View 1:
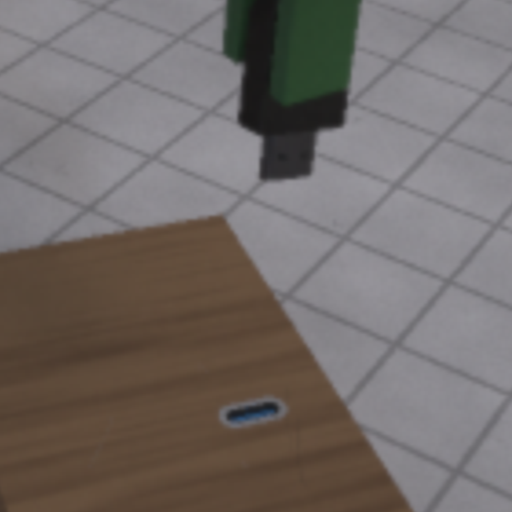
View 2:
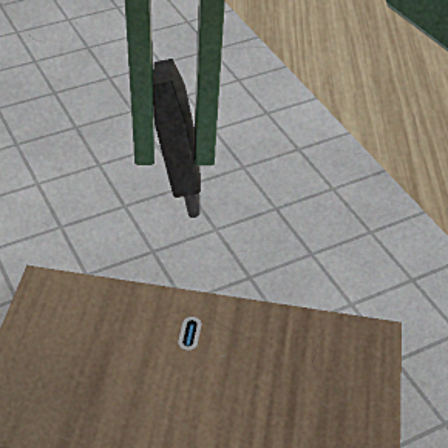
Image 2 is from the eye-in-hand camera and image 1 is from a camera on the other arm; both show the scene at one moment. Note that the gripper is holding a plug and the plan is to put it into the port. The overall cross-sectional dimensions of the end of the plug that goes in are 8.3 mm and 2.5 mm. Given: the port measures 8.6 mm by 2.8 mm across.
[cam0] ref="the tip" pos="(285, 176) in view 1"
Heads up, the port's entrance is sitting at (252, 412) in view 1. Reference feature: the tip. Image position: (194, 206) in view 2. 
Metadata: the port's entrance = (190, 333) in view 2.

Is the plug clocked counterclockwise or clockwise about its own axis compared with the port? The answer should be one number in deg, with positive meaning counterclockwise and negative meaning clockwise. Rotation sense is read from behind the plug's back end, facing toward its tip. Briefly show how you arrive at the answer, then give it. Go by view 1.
Across its tip, its midline runs from (260, 180) to (309, 173)
Matched to the port, that would run from (257, 178) to (312, 175)
So it's rolled about 11° counterclockwise
Final answer: 11
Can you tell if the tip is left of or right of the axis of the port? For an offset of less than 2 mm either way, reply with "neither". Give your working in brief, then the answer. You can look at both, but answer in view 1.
Tip at (285, 176), port at (252, 412)
Gap along the axis ≈ 43.0 mm
Pushed straight in, it lands at (257, 411)
Its miss has a component of 4.1 px right
Scale that way ≈ 6.63 px/mm
Offset = 4.1 / 6.63 = 0.6 mm
Final answer: neither
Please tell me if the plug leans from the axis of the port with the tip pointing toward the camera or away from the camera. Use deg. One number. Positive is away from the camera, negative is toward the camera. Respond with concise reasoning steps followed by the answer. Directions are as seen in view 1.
Tip at (285, 176)
10 mm back along its center line: (293, 105)
If it were straight, that would be at (292, 113)
The difference has a component of 11.2 px away from the camera
At about 4.05 px/mm, that's 11.2 / 4.05 = 2.8 mm
Its back end leans asin(2.8 / 10) = 16° that way, so its tip points toward the camera
Final answer: -16
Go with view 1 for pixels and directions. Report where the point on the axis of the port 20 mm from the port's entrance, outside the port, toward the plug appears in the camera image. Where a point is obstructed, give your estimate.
(264, 310)
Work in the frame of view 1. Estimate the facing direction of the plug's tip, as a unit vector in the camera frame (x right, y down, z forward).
[-0.10, 0.93, 0.36]
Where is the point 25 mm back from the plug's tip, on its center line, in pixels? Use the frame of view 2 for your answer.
(167, 89)
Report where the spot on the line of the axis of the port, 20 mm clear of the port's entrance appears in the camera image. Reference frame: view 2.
(191, 282)
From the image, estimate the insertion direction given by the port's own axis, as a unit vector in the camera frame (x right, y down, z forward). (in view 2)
[-0.01, 0.54, 0.84]
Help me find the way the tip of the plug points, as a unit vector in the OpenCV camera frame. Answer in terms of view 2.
[0.21, 0.66, 0.72]
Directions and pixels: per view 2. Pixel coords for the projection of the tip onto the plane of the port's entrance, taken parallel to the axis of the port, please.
(190, 330)
